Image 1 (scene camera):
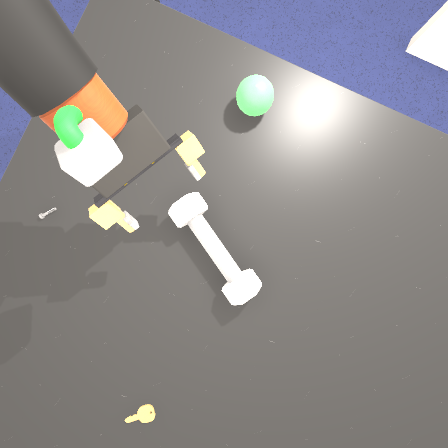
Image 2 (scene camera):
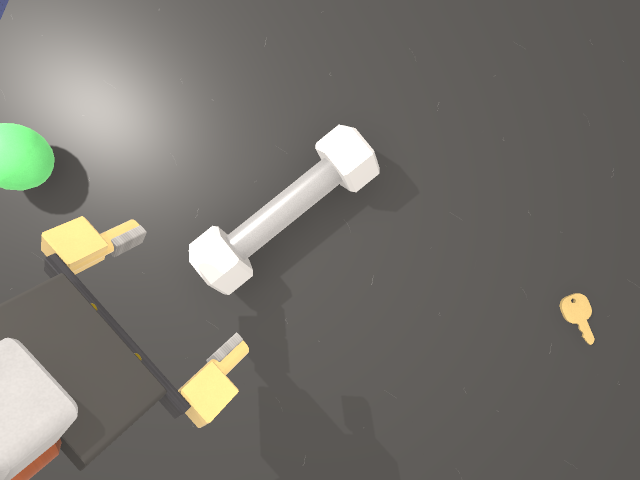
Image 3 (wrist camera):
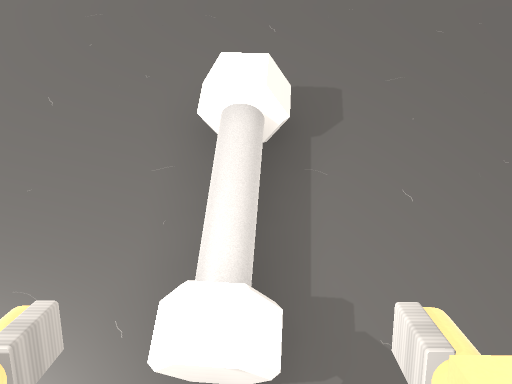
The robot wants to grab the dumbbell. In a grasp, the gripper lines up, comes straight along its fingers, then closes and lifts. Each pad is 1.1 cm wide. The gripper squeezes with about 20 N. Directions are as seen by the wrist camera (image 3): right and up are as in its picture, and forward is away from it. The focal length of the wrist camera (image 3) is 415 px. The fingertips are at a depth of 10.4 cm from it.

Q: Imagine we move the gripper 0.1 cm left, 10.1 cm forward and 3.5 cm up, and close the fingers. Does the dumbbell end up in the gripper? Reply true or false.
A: true

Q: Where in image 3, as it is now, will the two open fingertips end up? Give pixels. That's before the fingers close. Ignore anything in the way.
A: (155, 189) and (323, 188)

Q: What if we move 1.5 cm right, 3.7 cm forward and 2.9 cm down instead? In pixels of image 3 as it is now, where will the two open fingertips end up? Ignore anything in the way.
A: (157, 374) and (402, 376)
